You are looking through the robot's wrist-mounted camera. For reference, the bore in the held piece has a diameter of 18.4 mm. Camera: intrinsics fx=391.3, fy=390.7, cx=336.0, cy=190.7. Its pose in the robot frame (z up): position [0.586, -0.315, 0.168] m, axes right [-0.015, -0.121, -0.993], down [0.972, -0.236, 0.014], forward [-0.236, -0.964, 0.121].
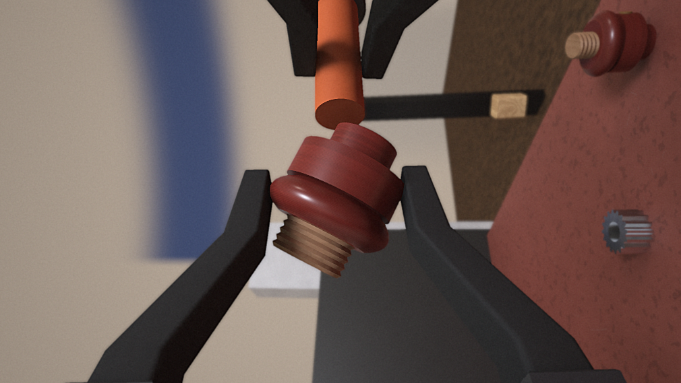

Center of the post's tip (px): (339, 115)
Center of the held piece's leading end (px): (367, 140)
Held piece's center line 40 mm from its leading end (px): (310, 250)
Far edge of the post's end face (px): (341, 130)
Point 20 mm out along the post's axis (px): (341, 165)
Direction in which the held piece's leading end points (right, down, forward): [0.45, -0.88, 0.16]
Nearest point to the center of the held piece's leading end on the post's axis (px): (340, 143)
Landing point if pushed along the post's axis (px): (365, 112)
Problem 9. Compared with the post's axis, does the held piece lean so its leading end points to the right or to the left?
Right
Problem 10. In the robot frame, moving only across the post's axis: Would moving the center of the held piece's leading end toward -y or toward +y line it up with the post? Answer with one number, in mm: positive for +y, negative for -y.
-0.5
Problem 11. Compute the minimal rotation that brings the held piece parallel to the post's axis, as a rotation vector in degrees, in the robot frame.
[-6, 29, 13]
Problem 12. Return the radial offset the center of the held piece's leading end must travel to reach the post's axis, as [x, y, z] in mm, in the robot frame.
[0.7, -0.5, 8.7]
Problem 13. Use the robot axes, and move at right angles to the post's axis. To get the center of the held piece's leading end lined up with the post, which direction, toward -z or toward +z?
+z
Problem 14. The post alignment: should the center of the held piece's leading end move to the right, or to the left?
Left
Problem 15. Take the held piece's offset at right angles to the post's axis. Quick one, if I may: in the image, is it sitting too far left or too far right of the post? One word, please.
right
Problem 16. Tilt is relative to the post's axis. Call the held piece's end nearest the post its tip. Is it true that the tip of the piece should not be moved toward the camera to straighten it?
Yes
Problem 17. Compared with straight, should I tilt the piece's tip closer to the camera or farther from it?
Farther from the camera.
